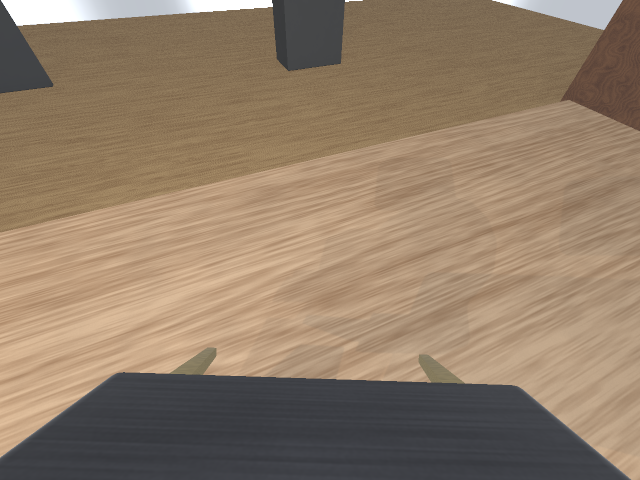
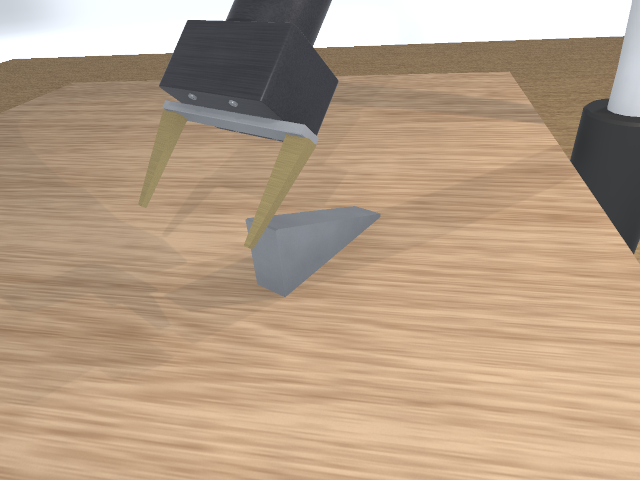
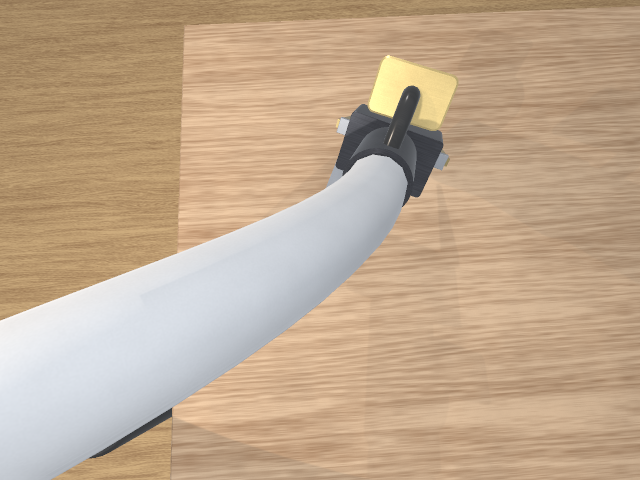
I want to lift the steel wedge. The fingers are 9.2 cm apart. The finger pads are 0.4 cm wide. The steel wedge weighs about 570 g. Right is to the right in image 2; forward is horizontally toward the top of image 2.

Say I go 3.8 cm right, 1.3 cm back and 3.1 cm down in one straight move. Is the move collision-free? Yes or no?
Yes
